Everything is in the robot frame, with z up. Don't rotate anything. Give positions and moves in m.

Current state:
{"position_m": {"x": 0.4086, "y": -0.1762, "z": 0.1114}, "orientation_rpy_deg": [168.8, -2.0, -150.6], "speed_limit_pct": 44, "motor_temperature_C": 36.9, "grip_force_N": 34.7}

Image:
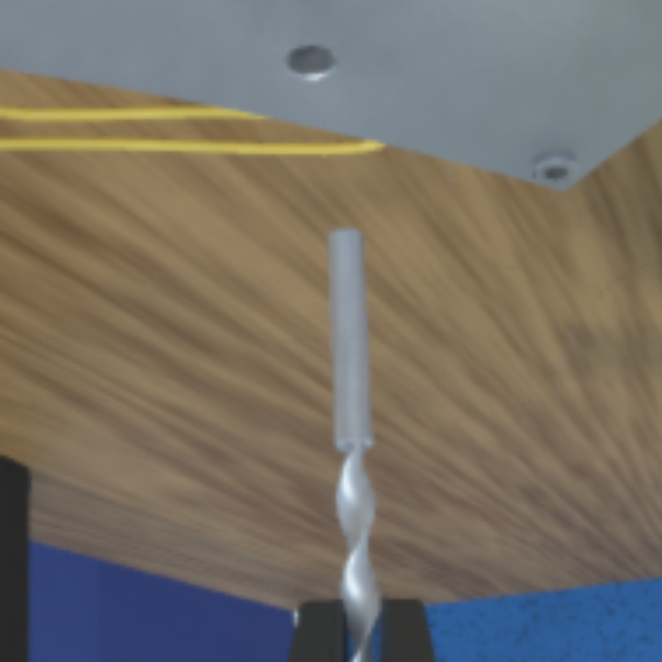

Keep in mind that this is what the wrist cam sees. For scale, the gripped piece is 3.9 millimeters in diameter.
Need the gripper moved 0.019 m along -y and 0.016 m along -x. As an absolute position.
{"x": 0.3926, "y": -0.1952, "z": 0.1114}

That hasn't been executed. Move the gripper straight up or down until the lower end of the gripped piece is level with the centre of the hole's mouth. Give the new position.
{"x": 0.4086, "y": -0.1762, "z": 0.0966}
